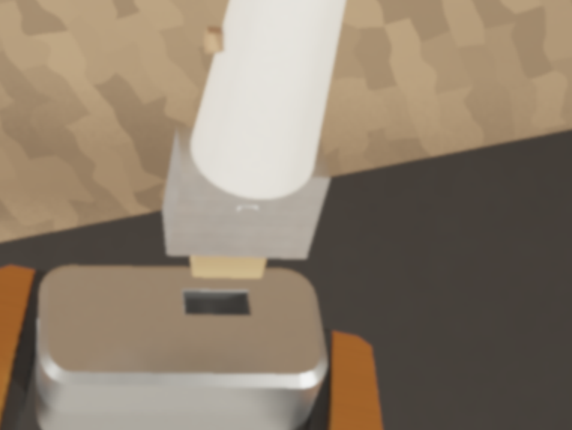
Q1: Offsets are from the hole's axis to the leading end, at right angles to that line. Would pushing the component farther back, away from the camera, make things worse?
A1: No
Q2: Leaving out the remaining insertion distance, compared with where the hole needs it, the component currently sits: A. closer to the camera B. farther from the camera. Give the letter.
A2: A
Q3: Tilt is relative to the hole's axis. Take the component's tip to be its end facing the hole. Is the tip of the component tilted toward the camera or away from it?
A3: toward
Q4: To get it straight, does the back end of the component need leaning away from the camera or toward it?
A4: Toward the camera
